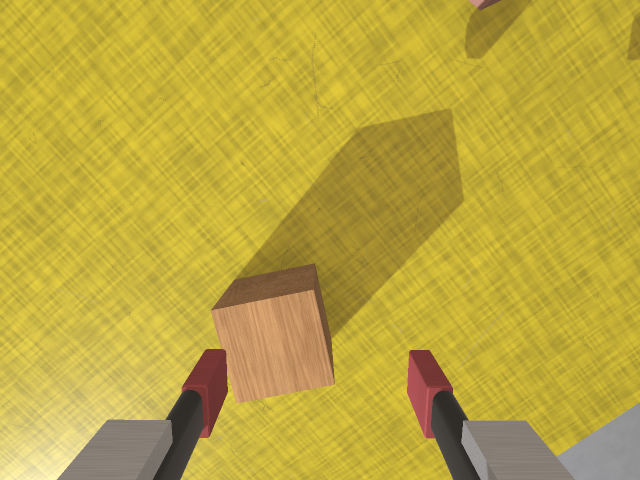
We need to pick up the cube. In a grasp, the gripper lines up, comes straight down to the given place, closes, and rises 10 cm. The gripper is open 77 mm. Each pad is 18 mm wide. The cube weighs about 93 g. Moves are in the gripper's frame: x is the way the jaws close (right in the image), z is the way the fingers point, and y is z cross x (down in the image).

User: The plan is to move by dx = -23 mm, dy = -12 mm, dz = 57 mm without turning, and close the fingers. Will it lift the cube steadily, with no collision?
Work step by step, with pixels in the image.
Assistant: Open fingertips: (210, 299) and (345, 299)
Their height above the table: 30 mm
Way in: clear.
The fingers overlap it by 23 mm from their tips.
Width at the pads: 56 mm
Once gripped, the pads press on it about 5° from head-on.
Weight: about 93 g
Center of mass: (279, 326), 20 mm horizontally from the middle of where it's gripped
The pads can hold that.
Answer: Yes
